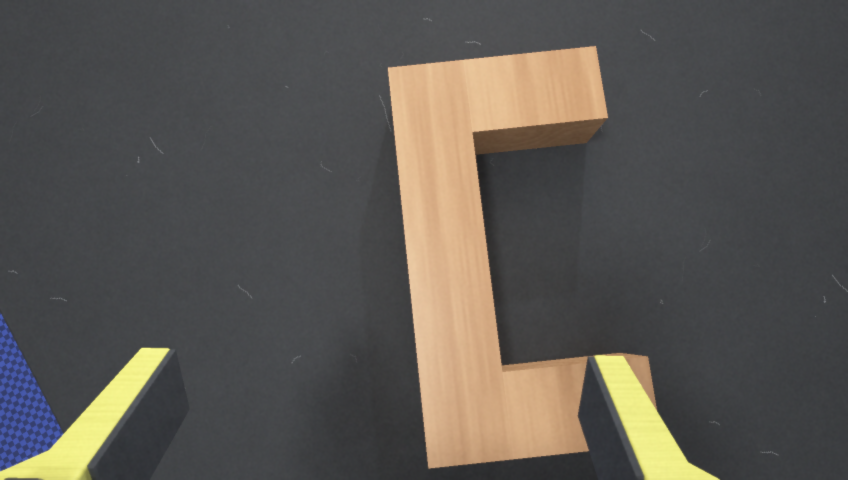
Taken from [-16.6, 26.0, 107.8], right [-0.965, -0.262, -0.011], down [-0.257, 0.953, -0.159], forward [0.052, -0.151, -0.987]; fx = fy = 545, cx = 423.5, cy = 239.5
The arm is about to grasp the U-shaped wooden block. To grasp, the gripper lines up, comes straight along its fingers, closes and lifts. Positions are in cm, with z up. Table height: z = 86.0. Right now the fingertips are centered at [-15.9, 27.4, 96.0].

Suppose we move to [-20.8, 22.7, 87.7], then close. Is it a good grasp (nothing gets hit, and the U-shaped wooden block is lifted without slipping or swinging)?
No.
